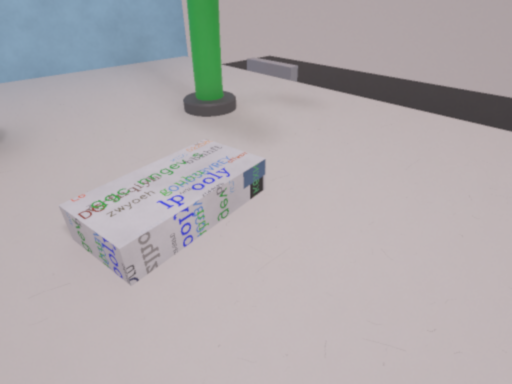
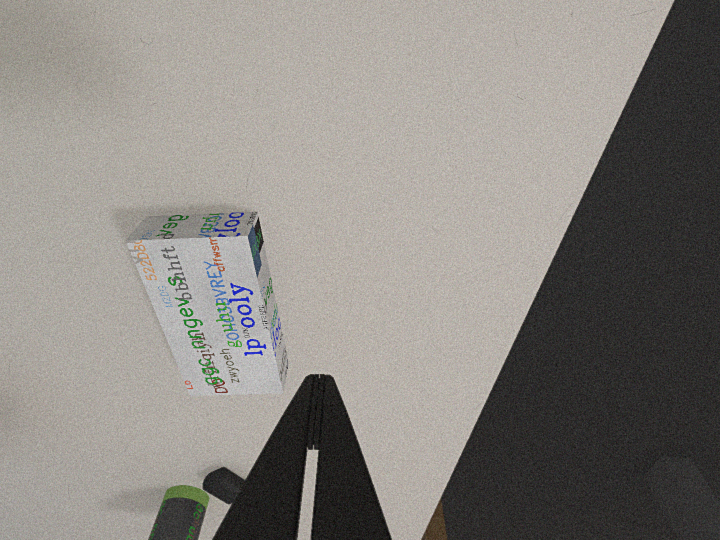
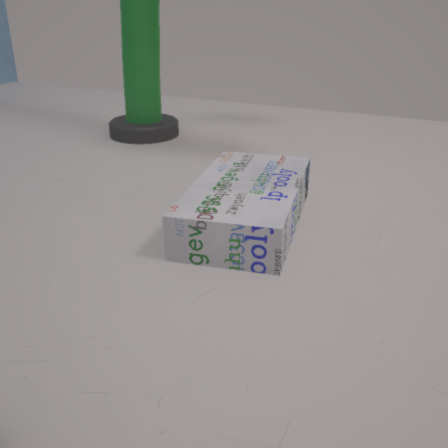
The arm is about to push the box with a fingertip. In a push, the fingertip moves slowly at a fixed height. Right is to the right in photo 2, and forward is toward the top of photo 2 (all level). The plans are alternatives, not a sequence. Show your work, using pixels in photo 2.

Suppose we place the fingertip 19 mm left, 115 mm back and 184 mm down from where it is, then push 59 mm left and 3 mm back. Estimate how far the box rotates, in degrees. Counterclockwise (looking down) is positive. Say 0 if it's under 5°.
Center of mass: (220, 312)
Path: (321, 298) to (250, 301)
The line of the push goes through the center of mass.
That leaves almost no lever to turn it.
Answer: 0

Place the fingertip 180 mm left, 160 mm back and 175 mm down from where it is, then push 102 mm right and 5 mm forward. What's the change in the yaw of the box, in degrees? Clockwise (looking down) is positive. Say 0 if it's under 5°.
Center of mass: (220, 312)
Path: (137, 345) to (254, 341)
Looking along the push, its line passes 37 mm right of the center of mass.
Pushing on the right turns it counterclockwise.
Answer: -37

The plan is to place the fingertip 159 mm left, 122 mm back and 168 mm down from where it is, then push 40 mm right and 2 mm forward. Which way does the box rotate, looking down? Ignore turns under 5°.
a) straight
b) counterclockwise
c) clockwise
Center of mass: (220, 312)
Path: (146, 318) to (196, 316)
Looking along the push, its line passes 1 mm right of the center of mass.
That leaves almost no lever to turn it.
Answer: a

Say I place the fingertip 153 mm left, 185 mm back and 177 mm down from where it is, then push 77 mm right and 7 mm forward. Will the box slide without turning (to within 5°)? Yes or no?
Center of mass: (220, 312)
Path: (176, 363) to (260, 358)
Looking along the push, its line passes 61 mm right of the center of mass.
Pushing on the right turns it counterclockwise.
Answer: No

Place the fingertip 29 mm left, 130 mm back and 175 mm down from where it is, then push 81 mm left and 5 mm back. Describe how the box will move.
Center of mass: (220, 312)
Path: (310, 319) to (213, 323)
Looking along the push, its line passes 16 mm left of the center of mass.
Pushing on the left turns it clockwise.
Answer: It slides, and turns clockwise by about 30° (seen from above).

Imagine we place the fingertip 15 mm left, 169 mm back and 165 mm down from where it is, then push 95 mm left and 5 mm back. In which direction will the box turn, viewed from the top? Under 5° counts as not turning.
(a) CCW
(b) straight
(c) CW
Center of mass: (220, 312)
Path: (327, 361) to (217, 365)
Looking along the push, its line passes 55 mm left of the center of mass.
Pushing on the left turns it clockwise.
Answer: c

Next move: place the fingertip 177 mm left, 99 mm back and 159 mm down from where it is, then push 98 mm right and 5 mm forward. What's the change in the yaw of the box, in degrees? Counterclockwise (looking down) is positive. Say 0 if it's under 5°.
Center of mass: (220, 312)
Path: (109, 302) to (238, 297)
Looking along the push, its line passes 23 mm left of the center of mass.
Pushing on the left turns it clockwise.
Answer: -35

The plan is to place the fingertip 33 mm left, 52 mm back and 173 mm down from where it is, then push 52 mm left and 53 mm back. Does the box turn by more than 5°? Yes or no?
Center of mass: (220, 312)
Path: (296, 239) to (235, 296)
The line of the push goes through the center of mass.
The fingertip meets that side 43° from head-on, so it slides along it, and the force ends up right of the center of mass.
That turns it counterclockwise.
Answer: Yes
